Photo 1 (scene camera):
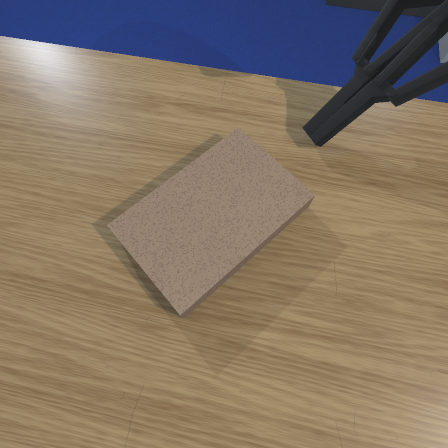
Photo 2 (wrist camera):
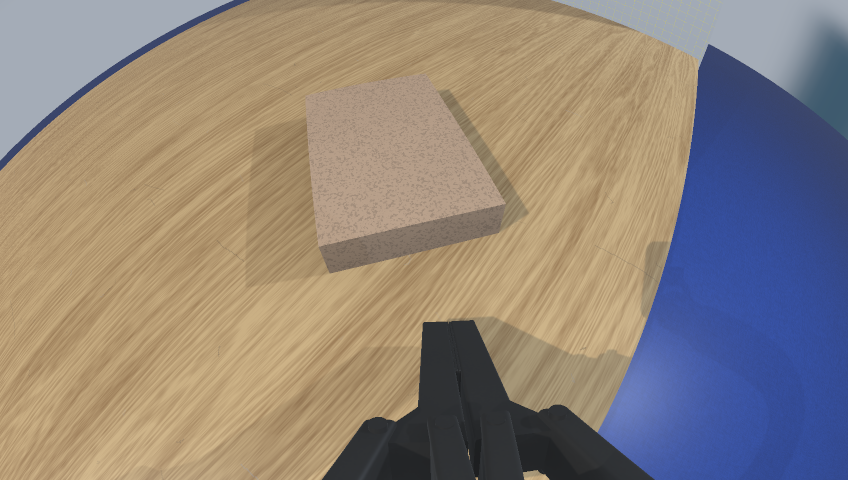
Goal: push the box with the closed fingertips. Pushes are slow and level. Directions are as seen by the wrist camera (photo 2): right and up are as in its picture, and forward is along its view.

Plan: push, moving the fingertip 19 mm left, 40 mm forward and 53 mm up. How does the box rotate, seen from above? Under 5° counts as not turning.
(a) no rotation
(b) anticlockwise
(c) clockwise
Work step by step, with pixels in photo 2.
The push goes from (448, 337) to (404, 209).
In photo 2, it goes mostly up.
The center of mass is at (386, 150).
The push's line passes through the center of mass.
Pushing up, through the center of mass, slides it with almost no turn.
Answer: a
